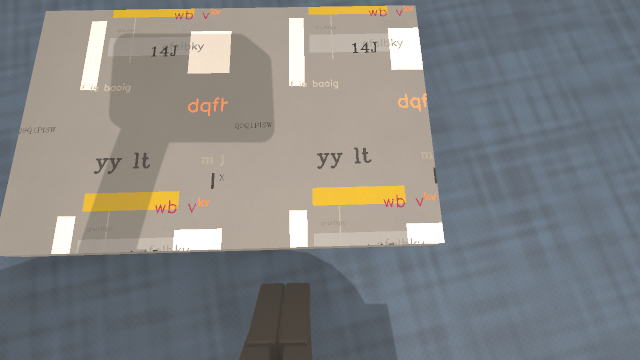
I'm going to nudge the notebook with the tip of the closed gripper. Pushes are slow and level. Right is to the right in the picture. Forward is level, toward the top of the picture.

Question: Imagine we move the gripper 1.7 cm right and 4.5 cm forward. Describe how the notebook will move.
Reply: It slides, and turns counterclockwise by about 20° (seen from above).
